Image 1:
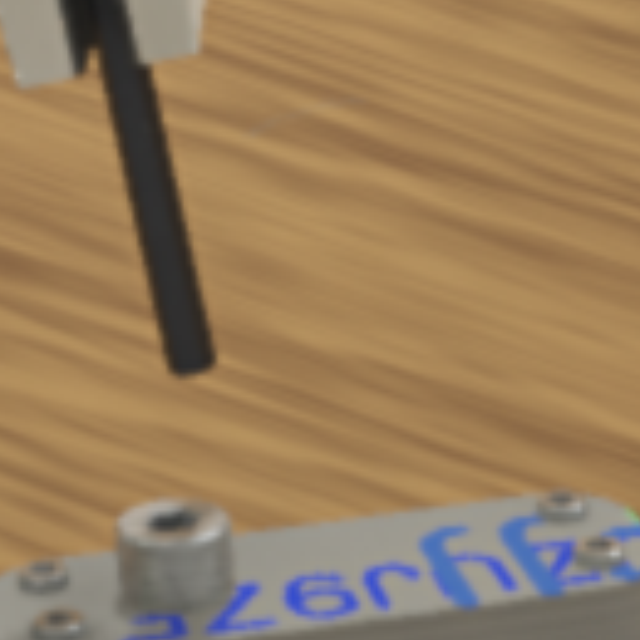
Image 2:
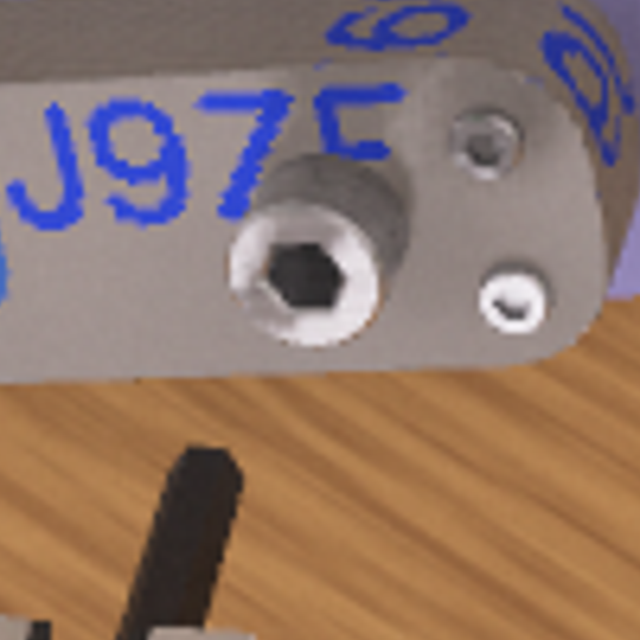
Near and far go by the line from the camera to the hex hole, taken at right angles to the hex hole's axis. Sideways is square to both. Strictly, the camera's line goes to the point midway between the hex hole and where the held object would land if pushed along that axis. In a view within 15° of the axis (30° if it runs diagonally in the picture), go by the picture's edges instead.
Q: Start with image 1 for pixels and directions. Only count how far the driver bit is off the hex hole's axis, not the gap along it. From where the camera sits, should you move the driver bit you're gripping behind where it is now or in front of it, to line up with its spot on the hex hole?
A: In front

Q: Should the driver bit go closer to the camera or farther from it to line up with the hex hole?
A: Closer

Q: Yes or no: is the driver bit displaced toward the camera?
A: No

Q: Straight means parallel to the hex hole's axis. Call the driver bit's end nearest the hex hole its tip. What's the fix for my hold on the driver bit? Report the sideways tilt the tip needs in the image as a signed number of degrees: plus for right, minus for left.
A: -8°

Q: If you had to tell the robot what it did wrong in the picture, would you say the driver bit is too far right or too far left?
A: I'd say it's too far right.

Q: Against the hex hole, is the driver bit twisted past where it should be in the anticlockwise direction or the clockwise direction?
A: clockwise

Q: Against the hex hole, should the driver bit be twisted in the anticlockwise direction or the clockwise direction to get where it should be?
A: anticlockwise

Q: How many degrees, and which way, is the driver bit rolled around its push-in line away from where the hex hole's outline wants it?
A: 12° clockwise.
